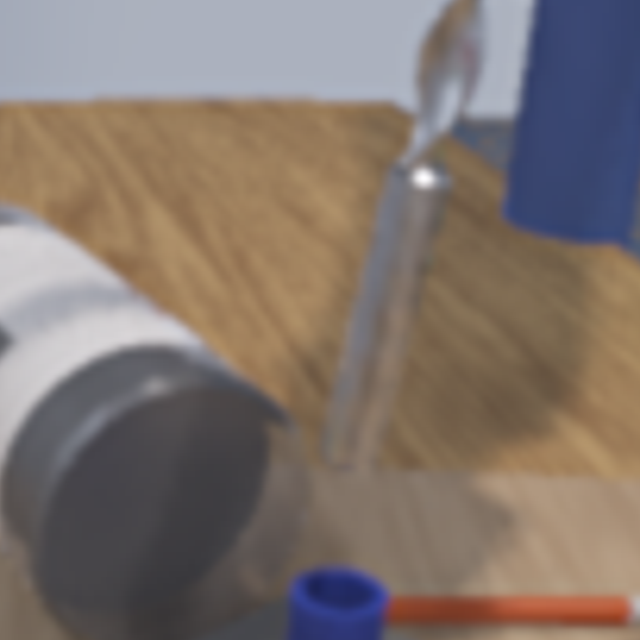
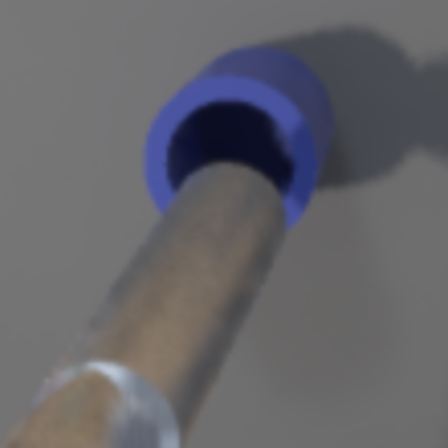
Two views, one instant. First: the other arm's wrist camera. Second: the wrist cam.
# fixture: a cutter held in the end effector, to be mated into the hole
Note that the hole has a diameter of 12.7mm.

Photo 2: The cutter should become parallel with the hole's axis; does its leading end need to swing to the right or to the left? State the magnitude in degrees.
5 degrees left

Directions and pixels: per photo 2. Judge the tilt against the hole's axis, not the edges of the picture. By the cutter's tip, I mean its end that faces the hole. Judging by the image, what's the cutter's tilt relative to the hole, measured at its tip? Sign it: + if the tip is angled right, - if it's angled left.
5°

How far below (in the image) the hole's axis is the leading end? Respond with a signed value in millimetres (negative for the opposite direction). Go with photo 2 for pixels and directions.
1.2

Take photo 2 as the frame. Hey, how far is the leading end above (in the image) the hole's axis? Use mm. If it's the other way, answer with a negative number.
-1.2

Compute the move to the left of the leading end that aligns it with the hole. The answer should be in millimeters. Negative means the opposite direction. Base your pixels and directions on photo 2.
2.4

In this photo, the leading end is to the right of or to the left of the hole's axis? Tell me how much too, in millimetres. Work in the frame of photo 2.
2.4 mm right

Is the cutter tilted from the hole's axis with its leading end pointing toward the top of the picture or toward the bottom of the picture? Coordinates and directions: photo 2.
up

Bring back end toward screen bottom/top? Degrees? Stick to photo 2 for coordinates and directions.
Toward screen top, 7°

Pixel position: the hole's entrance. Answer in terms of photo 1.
[339, 591]

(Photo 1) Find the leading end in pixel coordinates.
[346, 460]

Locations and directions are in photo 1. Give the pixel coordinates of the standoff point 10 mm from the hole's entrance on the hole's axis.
[345, 541]

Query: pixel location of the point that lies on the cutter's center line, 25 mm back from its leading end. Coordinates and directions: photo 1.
[382, 321]

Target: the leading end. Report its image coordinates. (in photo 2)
[231, 217]

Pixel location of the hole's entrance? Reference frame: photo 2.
[230, 164]

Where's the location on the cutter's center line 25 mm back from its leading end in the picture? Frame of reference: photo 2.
[176, 311]

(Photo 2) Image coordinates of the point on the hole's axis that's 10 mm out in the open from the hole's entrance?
[220, 180]

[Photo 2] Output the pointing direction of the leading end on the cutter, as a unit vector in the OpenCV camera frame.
[0.11, -0.44, 0.89]

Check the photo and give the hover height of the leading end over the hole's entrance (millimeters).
23.8

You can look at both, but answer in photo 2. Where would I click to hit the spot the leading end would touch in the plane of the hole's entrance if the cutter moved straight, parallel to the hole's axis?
[254, 177]

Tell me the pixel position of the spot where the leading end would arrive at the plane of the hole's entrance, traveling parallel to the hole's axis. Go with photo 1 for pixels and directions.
[334, 584]
